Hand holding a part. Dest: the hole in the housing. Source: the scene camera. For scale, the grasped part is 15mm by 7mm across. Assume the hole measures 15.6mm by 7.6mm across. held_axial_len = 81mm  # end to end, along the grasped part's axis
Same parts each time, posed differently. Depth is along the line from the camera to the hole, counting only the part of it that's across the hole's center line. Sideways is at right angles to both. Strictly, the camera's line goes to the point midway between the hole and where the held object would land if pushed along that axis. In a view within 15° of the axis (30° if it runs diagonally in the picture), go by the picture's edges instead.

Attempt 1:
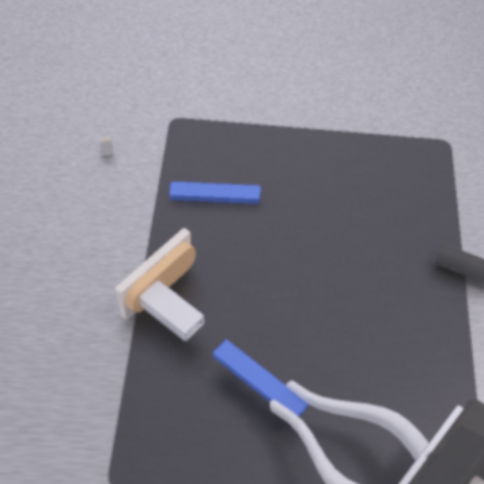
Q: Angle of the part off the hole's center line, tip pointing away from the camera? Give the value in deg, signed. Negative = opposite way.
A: 0
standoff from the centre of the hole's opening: 26 mm

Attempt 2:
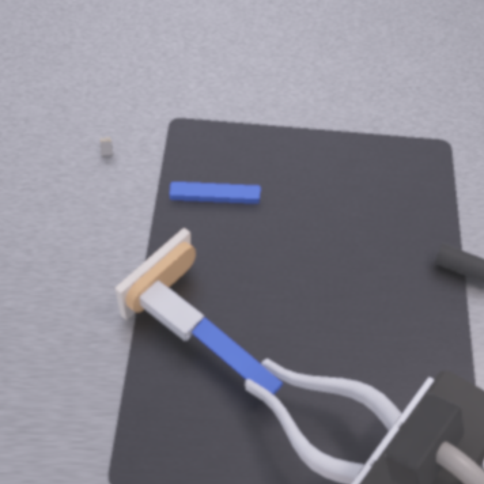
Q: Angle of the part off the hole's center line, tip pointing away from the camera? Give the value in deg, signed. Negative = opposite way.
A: 0
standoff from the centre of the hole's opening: 0 mm

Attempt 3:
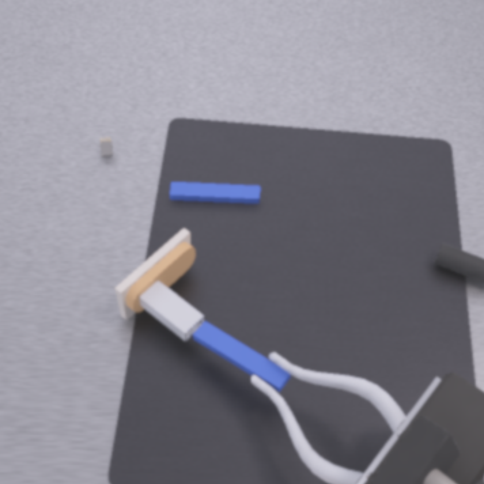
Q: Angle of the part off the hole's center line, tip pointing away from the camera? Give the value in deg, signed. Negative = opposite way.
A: 3
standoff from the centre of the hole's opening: 4 mm

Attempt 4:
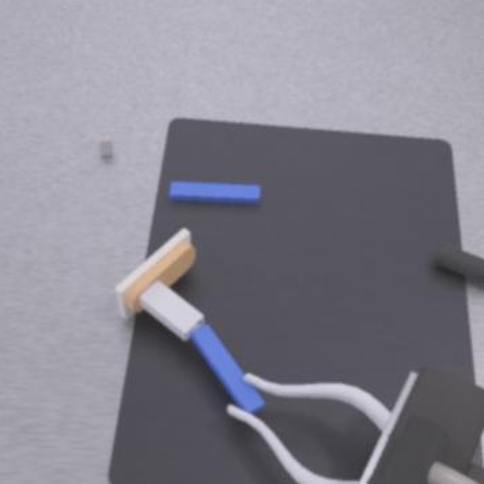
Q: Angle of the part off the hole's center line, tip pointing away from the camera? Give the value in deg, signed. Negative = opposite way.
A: 7
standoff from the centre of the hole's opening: 3 mm

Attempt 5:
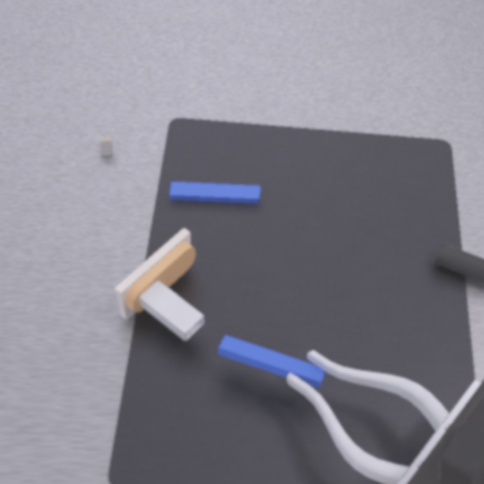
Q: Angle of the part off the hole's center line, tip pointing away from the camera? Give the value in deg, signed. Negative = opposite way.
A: -8
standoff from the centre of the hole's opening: 27 mm

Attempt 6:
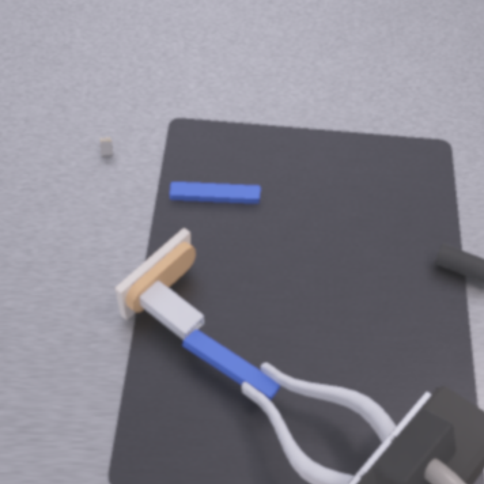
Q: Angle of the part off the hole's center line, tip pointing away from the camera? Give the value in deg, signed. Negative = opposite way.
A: -2
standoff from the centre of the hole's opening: 1 mm

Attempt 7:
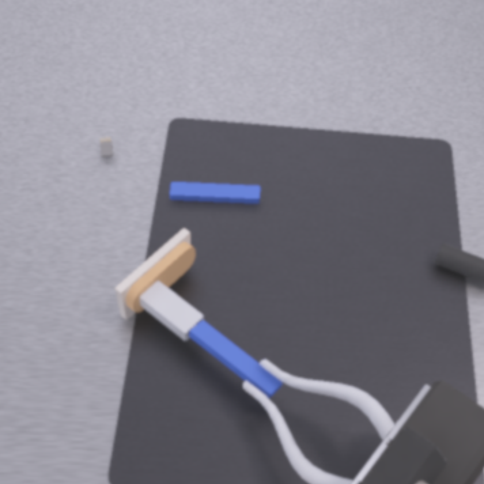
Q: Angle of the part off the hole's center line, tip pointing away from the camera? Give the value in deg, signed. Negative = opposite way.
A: 1
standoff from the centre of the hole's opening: 1 mm

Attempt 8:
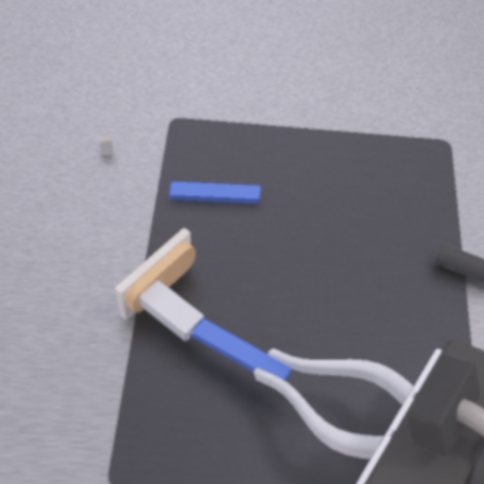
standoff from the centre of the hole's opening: 2 mm
